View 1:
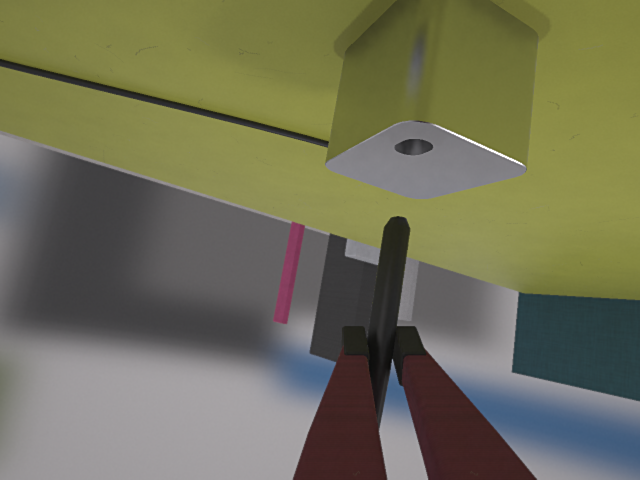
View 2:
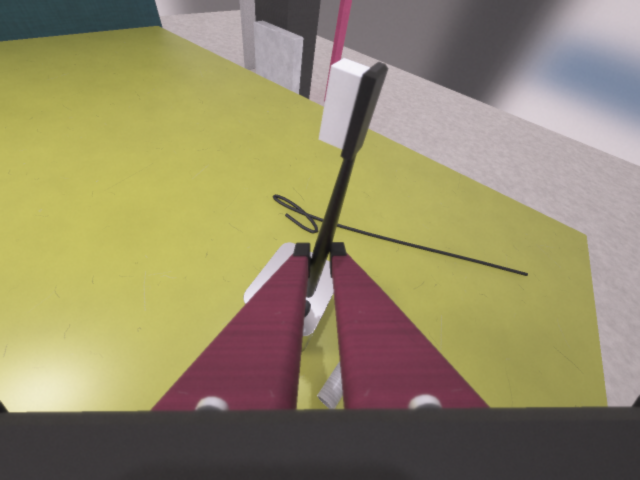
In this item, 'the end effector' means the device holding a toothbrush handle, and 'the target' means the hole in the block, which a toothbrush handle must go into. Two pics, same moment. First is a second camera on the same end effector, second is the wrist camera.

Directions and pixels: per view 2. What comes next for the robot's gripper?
It's lined up and straight, so guide it straight in.
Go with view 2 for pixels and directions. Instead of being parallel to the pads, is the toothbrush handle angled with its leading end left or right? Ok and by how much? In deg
Left, 10°
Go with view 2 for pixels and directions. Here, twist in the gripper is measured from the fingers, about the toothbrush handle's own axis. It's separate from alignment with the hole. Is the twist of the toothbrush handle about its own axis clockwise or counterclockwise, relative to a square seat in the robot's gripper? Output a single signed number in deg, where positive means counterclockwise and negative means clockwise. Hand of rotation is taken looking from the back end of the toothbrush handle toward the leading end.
-27
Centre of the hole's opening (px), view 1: (413, 147)
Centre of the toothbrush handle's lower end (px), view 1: (398, 218)
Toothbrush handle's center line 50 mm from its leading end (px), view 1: (379, 348)
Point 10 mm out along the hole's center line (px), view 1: (410, 170)
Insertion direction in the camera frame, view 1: [0.17, -0.97, 0.17]
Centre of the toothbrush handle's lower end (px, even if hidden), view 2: (308, 292)
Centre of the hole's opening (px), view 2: (302, 308)
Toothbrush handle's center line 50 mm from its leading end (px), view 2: (320, 255)
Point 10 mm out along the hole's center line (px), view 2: (303, 303)
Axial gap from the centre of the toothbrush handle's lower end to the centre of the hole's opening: 29.7 mm
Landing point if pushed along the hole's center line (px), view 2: (304, 307)
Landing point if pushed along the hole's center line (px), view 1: (408, 147)
